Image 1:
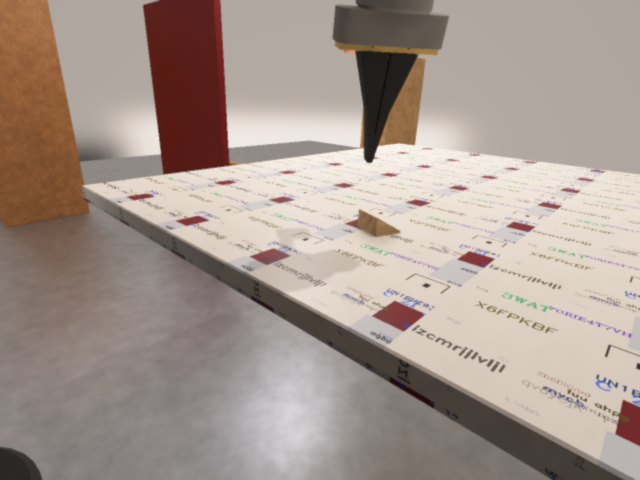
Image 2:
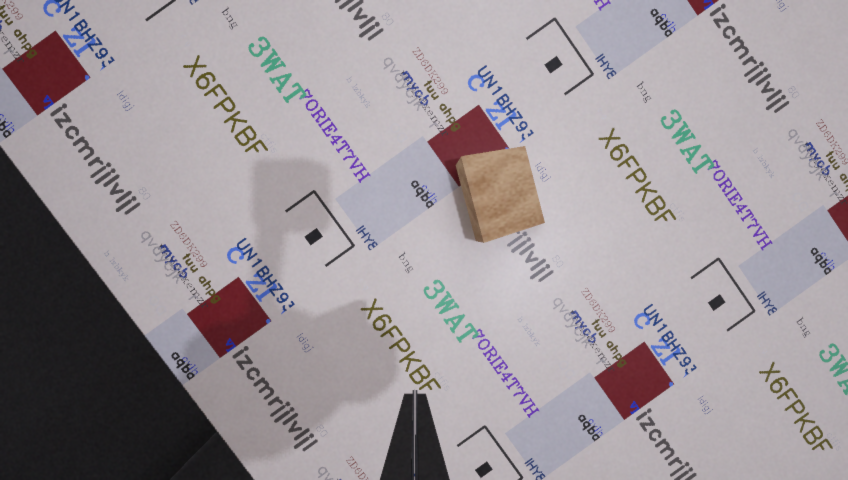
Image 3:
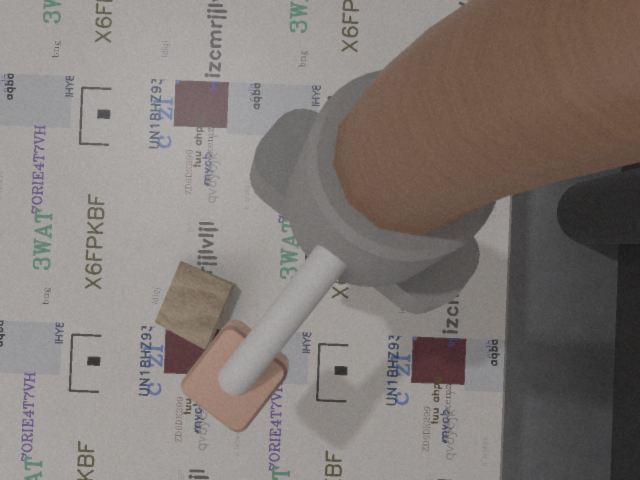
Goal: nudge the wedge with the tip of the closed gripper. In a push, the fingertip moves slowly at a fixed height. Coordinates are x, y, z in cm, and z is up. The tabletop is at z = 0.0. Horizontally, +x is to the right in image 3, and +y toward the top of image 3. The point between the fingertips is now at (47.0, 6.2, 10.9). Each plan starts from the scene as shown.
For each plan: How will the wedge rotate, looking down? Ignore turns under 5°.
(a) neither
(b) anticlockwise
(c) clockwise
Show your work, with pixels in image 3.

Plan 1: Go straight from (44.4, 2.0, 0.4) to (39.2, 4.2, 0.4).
Center of mass: (201, 306)
Path: (279, 323) to (203, 291)
Looking along the push, its line passes 1.0 cm right of the center of mass.
Pushing on the right turns it counterclockwise.
Answer: b

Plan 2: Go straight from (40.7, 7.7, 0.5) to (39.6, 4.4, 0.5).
Center of mass: (201, 306)
Path: (225, 240) to (208, 288)
The line of the push goes through the center of mass.
That leaves almost no lever to turn it.
Answer: a

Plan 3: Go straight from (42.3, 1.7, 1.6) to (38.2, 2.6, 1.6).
Center of mass: (201, 306)
Path: (246, 329) to (187, 315)
Looking along the push, its line passes 0.7 cm left of the center of mass.
Pushing on the left turns it clockwise.
Answer: c

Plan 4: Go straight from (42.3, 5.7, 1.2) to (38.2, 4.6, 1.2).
Center of mass: (201, 306)
Path: (248, 270) to (187, 285)
Looking along the push, its line passes 1.6 cm right of the center of mass.
Pushing on the right turns it counterclockwise.
Answer: b

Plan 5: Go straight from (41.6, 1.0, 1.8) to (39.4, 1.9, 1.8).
Center of mass: (201, 306)
Path: (237, 340) to (203, 326)
Looking along the push, its line passes 1.0 cm left of the center of mass.
Pushing on the left turns it clockwise.
Answer: c

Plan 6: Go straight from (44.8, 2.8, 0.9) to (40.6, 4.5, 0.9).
Center of mass: (201, 306)
Path: (284, 312) to (223, 287)
Looking along the push, its line passes 1.8 cm right of the center of mass.
Pushing on the right turns it counterclockwise.
Answer: b
